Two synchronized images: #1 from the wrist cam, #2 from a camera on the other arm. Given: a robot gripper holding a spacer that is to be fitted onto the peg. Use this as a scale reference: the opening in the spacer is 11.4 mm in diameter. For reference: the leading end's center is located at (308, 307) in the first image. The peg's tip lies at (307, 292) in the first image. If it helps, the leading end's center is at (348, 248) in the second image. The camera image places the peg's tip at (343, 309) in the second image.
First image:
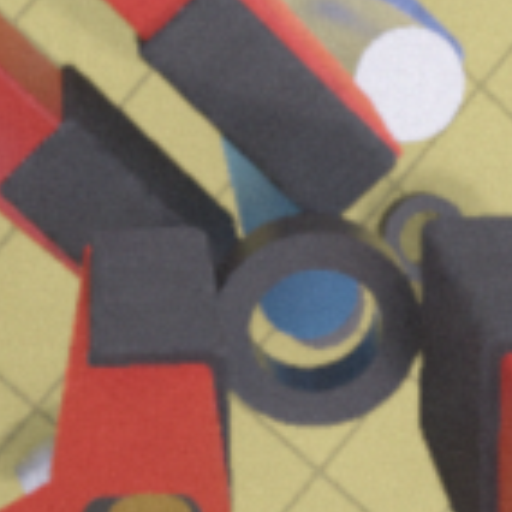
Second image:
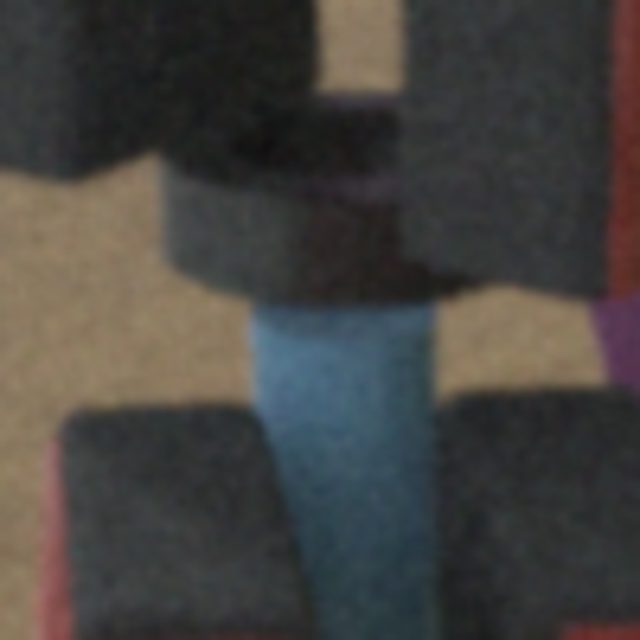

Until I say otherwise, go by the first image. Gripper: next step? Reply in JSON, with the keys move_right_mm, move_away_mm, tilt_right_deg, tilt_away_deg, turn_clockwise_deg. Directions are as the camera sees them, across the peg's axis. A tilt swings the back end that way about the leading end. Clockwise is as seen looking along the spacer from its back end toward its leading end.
{"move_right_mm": 0.3, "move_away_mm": 0.1, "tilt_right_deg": 0, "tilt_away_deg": 0, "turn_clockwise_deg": 0}

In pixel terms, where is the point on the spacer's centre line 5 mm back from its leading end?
(315, 330)

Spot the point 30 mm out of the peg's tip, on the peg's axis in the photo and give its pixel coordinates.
(356, 449)

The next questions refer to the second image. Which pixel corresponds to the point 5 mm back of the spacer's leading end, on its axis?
(347, 149)

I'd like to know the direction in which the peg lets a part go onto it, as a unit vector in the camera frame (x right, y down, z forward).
[0.04, 0.96, 0.29]

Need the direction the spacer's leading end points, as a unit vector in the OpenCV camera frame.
[0.04, 0.96, 0.29]

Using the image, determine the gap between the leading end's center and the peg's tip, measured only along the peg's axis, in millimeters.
3.2 mm

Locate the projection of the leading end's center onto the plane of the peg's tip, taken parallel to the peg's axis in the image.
(348, 310)

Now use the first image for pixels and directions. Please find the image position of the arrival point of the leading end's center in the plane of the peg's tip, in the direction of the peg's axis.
(304, 293)
